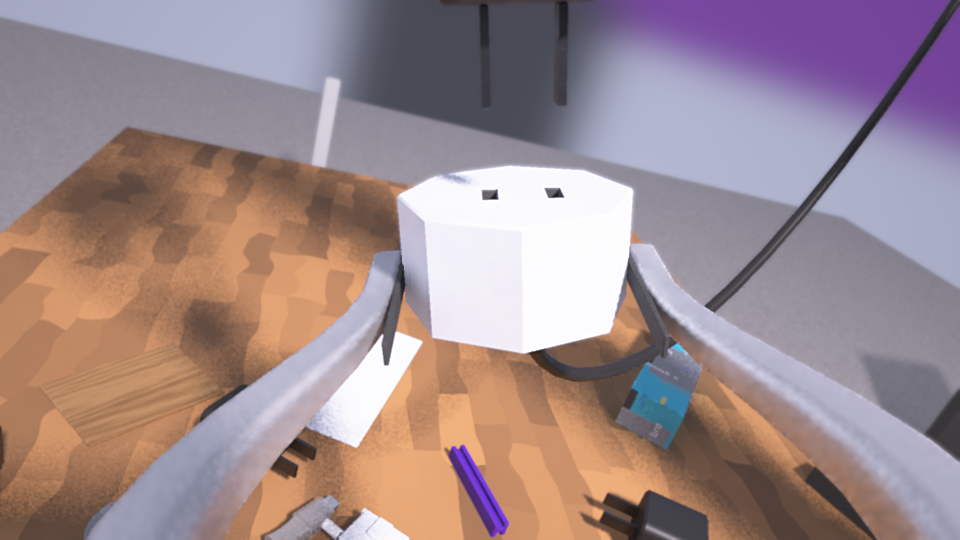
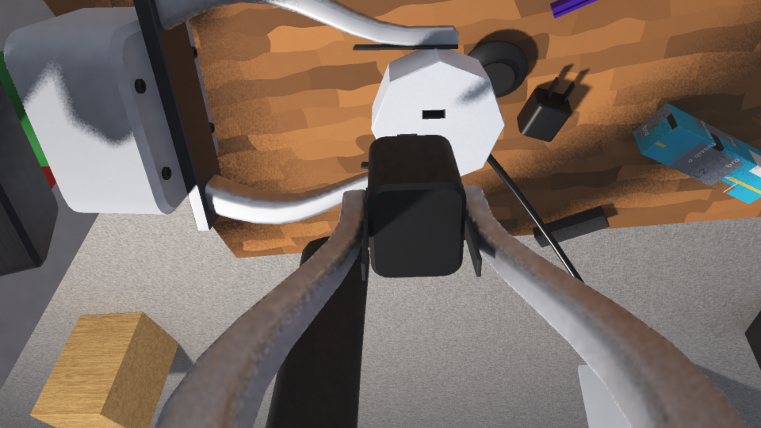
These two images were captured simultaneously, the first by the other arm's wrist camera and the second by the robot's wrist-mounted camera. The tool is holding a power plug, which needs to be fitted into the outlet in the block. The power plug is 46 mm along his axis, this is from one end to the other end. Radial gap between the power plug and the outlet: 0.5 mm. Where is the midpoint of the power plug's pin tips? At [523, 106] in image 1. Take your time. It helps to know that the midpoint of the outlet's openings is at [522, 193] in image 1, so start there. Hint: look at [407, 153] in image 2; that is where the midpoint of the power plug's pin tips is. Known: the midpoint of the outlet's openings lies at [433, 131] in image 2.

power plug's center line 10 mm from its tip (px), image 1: [522, 45]
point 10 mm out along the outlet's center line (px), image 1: [521, 143]
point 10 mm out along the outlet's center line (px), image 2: [436, 143]
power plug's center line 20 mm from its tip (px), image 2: [410, 183]
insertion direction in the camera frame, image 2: [0.00, -0.53, 0.85]
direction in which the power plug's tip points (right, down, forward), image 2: [-0.01, -0.53, 0.85]
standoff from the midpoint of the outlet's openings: 18.2 mm
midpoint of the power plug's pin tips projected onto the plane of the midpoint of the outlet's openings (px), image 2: [404, 131]
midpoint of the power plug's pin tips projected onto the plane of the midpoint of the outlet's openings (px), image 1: [523, 208]
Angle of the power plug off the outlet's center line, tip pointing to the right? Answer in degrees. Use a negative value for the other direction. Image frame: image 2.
0
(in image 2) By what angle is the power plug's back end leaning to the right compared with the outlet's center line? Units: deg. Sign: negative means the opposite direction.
0
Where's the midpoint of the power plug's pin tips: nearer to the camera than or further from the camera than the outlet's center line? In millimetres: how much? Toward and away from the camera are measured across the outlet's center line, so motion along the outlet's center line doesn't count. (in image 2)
1.9 mm nearer
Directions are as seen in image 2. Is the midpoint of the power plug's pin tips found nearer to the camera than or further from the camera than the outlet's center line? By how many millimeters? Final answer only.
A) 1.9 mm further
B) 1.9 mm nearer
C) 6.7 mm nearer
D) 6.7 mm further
B
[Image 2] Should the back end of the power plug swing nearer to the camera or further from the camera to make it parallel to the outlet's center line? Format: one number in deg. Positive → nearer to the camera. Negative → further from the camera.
0
